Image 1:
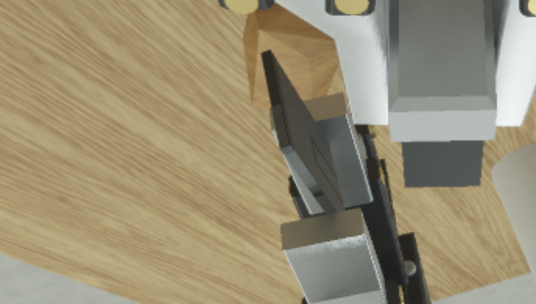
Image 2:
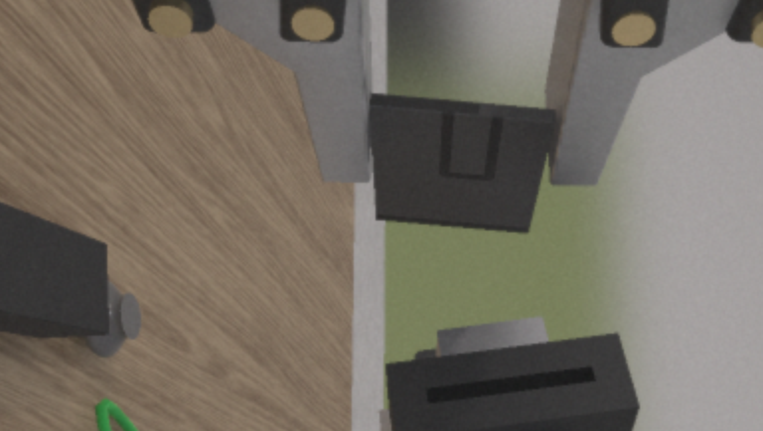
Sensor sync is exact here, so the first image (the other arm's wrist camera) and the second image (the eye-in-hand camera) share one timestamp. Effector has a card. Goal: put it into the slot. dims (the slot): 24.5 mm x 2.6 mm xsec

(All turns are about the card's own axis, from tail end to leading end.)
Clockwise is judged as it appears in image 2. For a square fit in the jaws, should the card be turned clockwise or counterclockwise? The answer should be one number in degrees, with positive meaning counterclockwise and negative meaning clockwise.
5
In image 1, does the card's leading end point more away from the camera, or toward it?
toward
